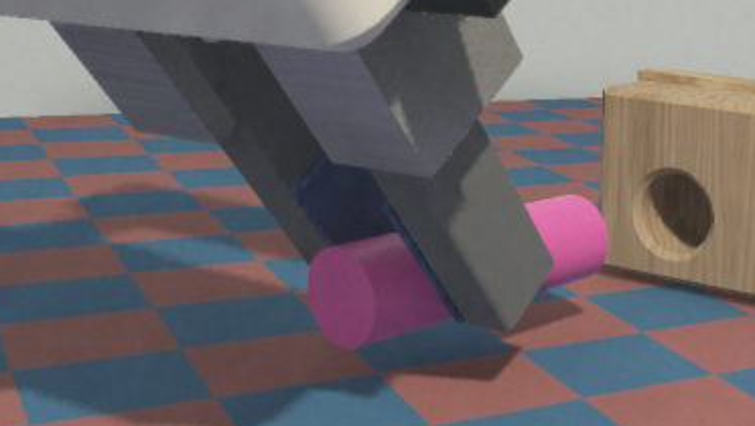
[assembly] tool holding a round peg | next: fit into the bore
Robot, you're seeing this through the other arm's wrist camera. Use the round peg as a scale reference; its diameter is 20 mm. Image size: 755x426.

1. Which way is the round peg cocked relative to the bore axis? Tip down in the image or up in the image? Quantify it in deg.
2° down
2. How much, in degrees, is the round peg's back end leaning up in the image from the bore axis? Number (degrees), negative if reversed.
+2
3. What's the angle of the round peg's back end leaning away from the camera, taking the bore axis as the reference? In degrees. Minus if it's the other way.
+6
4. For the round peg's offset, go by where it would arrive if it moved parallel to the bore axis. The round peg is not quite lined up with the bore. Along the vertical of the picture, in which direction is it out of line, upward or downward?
Upward
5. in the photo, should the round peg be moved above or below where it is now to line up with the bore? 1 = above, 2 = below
2
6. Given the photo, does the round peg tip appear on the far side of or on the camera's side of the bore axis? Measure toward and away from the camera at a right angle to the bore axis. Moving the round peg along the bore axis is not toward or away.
far side
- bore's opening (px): (672, 214)
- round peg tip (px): (575, 236)
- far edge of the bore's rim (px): (640, 225)
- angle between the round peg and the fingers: 54°
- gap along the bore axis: 35.0 mm
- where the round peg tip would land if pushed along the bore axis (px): (654, 210)
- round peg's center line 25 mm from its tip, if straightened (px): (508, 258)
